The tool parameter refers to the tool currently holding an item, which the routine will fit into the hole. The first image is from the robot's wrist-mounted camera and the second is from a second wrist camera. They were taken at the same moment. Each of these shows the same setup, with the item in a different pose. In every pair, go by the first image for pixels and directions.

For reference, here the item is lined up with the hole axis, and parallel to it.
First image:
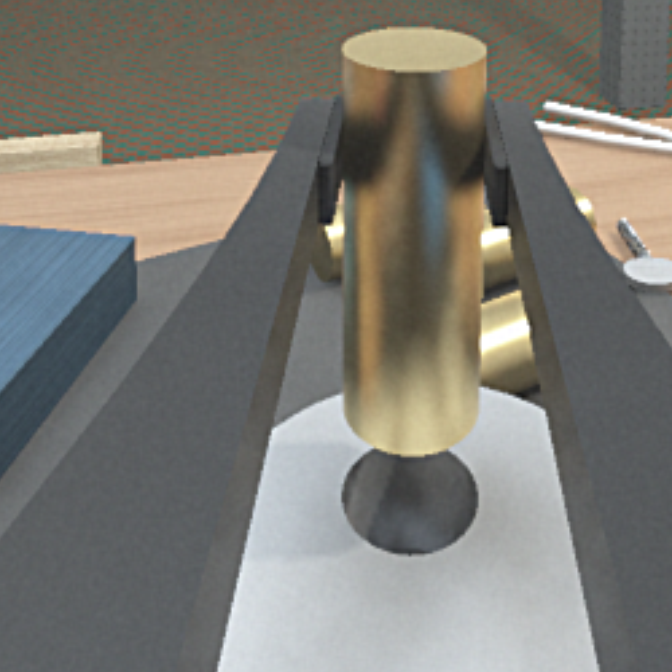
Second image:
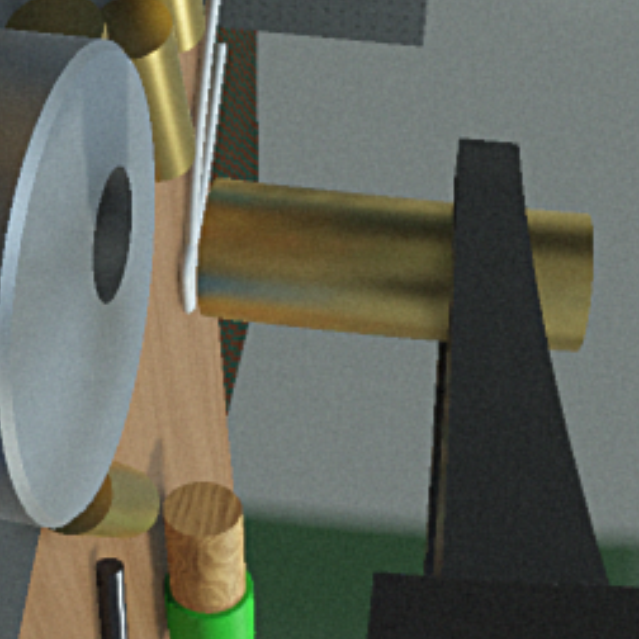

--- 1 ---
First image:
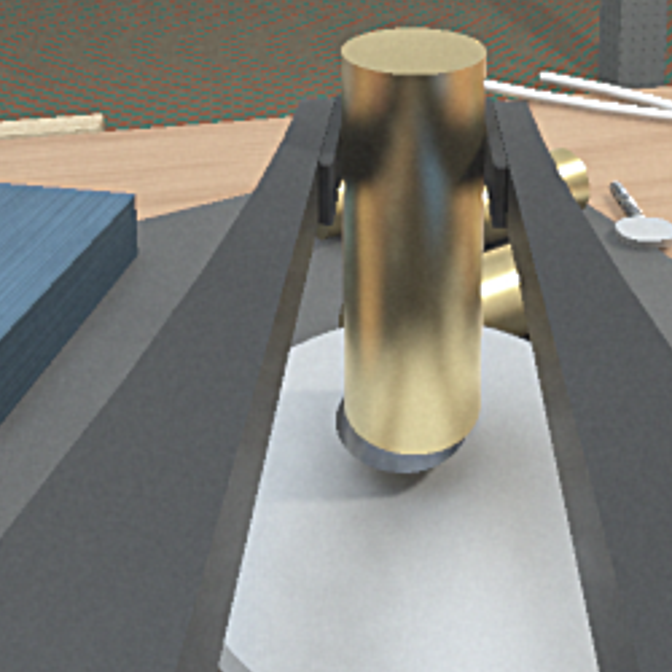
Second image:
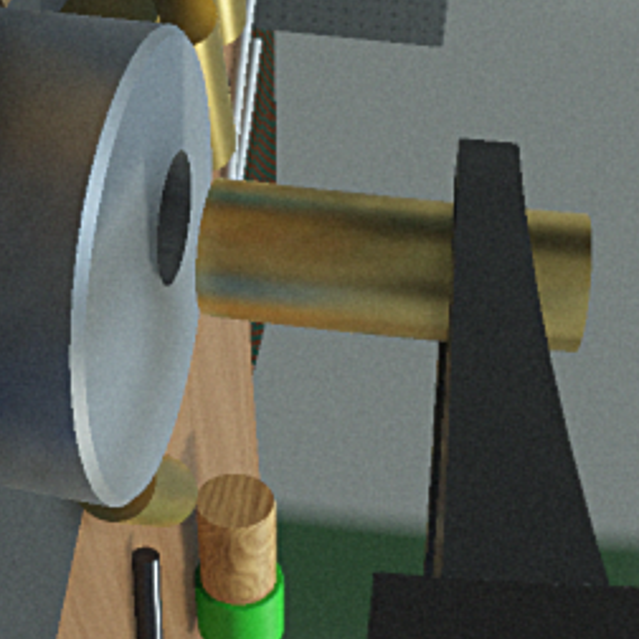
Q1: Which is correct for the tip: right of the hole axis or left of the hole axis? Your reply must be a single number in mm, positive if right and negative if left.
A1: +2
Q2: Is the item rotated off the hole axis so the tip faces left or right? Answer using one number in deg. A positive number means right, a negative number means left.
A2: 0
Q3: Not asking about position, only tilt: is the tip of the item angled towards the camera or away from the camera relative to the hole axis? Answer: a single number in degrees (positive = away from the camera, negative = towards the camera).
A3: 0
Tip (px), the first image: [412, 399]
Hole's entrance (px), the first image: [401, 417]
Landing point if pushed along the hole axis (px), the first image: [411, 439]

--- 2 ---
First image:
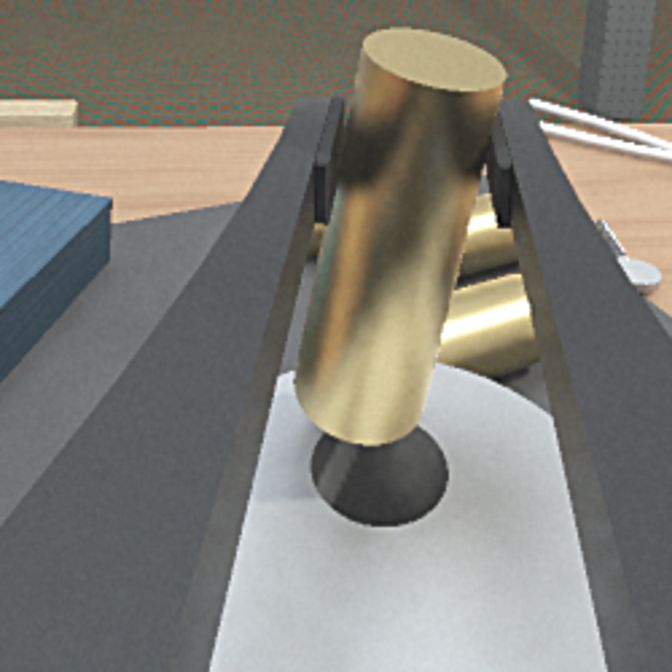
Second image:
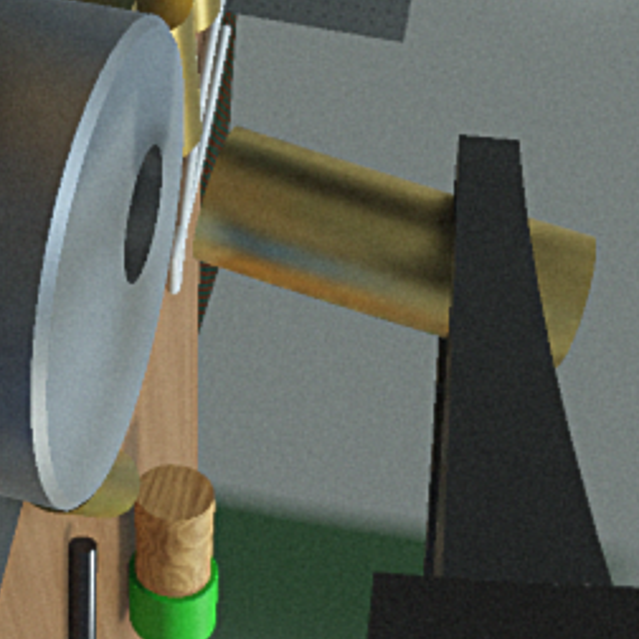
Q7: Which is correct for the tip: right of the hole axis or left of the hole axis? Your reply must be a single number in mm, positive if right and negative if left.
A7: -4
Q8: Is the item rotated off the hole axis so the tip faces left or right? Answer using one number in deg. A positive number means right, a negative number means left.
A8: -7
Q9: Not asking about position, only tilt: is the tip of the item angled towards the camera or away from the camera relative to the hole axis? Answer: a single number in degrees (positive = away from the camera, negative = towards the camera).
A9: +3
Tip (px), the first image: [359, 386]
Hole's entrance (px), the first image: [379, 465]
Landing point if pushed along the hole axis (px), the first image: [354, 445]

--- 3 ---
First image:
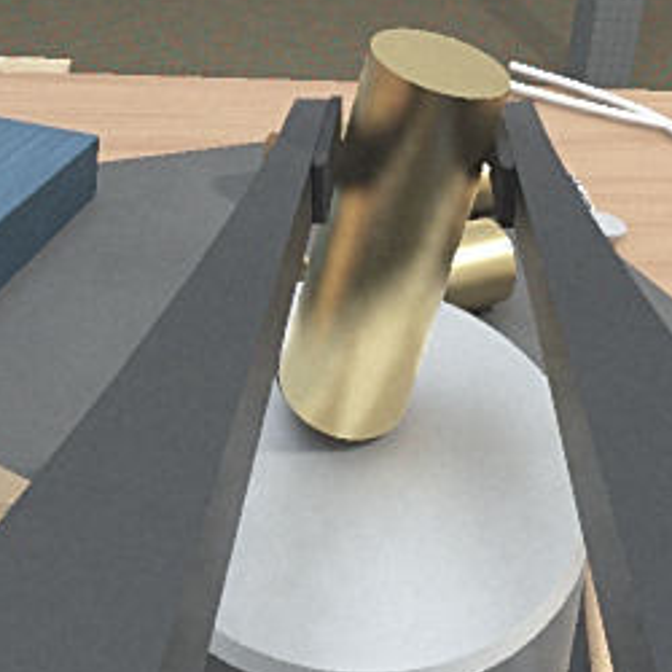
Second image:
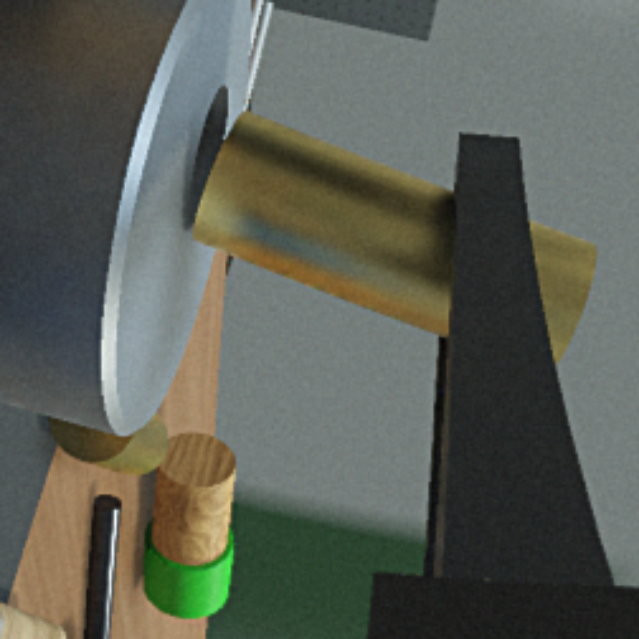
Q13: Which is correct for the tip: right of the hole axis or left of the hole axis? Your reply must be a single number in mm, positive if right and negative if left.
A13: +1
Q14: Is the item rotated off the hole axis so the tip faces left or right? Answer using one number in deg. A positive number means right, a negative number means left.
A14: -9
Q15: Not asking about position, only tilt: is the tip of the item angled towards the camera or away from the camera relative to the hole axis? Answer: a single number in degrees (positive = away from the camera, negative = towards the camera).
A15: +3
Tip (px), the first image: [344, 380]
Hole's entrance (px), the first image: [340, 373]
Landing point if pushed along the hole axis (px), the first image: [342, 397]

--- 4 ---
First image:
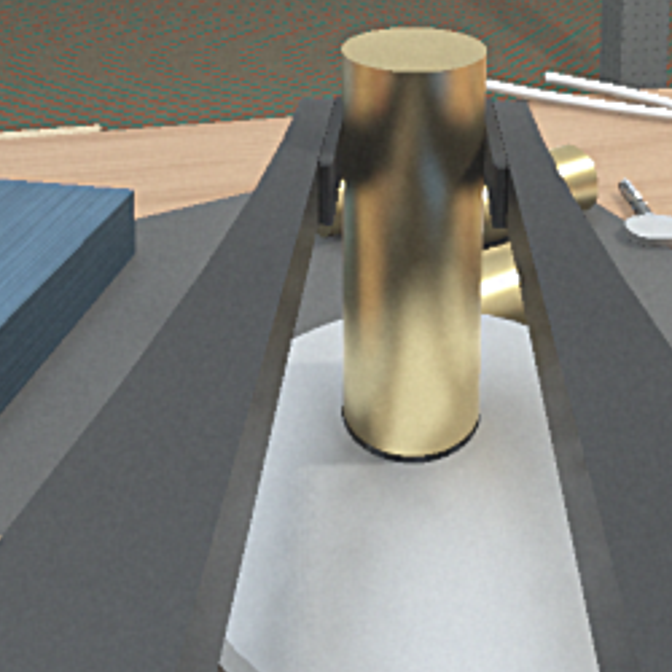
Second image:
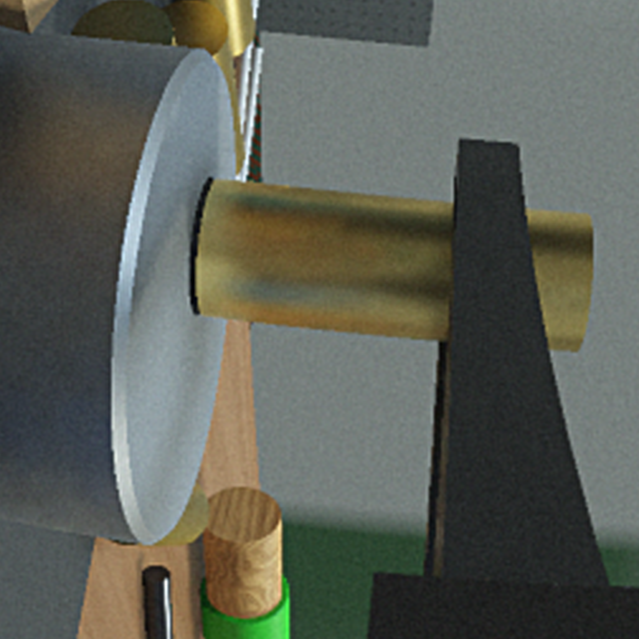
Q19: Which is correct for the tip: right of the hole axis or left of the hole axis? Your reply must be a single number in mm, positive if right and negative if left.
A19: 0
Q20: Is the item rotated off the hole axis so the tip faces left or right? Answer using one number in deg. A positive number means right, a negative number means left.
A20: 0
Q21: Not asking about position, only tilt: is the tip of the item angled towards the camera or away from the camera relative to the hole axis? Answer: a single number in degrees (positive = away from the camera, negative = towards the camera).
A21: 0
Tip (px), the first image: [411, 400]
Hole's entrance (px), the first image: [411, 407]
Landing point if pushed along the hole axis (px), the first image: [411, 407]
